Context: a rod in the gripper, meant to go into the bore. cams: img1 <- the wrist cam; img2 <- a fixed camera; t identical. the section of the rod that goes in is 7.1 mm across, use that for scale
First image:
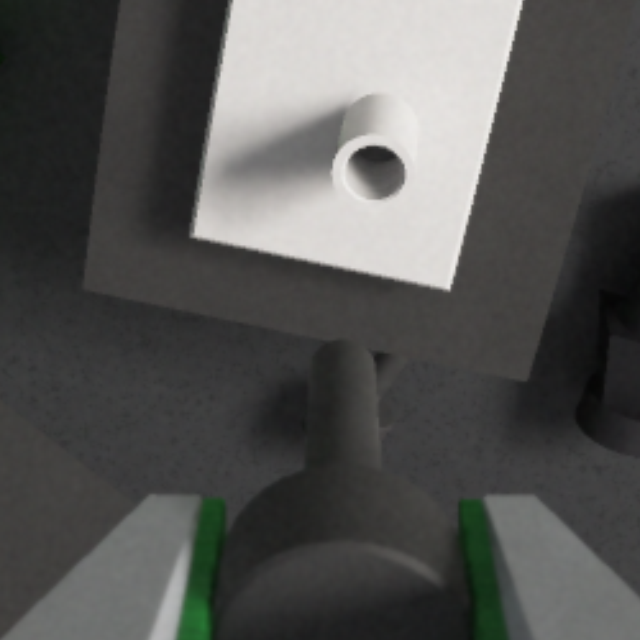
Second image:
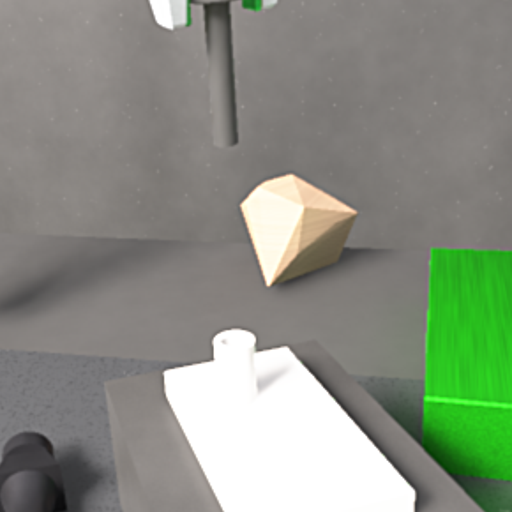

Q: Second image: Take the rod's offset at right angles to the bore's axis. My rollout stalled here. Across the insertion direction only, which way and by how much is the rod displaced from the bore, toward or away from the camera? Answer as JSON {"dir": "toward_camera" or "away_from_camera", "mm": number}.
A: {"dir": "toward_camera", "mm": 1.5}
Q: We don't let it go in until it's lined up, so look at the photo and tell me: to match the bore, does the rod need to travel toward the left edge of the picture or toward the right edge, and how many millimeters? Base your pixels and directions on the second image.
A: Toward the left edge, 0.7 mm
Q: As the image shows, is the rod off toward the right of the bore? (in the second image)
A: Yes
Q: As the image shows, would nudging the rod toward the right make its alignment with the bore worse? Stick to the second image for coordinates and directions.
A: Yes
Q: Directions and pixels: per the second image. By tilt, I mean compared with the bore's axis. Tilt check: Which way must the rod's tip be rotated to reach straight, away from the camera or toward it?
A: The tip must be rotated 7° toward the camera.
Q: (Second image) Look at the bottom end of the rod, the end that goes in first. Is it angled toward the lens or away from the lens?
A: away
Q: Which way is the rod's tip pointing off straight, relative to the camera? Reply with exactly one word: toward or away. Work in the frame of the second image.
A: away
